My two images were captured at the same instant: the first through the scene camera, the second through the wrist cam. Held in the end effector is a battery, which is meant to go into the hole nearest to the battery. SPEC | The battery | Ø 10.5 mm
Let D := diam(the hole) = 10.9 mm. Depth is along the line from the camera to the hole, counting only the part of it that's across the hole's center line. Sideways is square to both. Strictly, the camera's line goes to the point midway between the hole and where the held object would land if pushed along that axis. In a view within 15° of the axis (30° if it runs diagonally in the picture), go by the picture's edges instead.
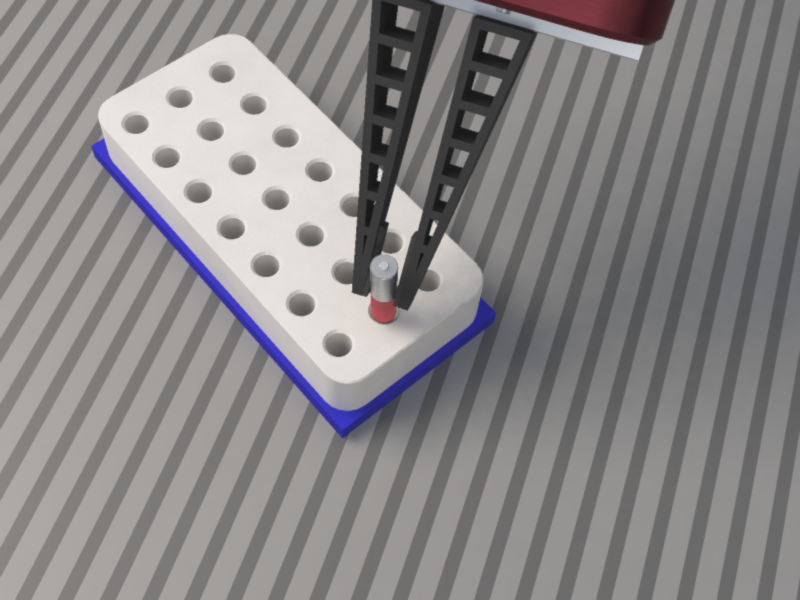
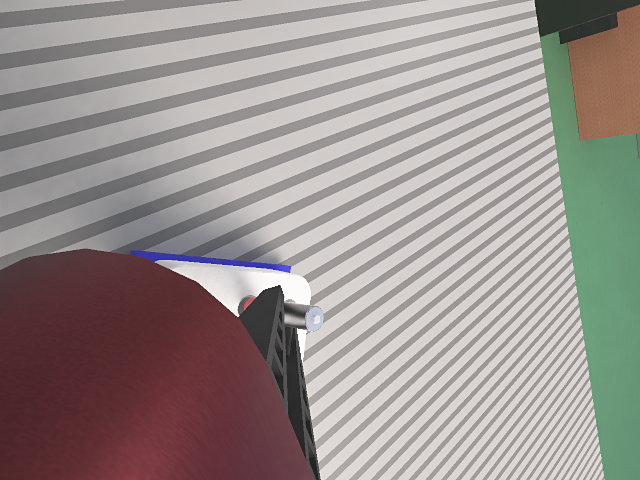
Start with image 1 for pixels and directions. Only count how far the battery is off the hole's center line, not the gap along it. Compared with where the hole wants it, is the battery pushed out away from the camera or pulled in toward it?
Pulled in
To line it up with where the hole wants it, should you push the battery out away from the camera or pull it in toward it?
Push out
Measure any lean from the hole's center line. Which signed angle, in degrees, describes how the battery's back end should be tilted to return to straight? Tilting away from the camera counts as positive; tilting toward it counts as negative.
+7°
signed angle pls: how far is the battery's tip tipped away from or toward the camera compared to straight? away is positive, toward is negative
+7°
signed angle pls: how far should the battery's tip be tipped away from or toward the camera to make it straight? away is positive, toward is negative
-7°
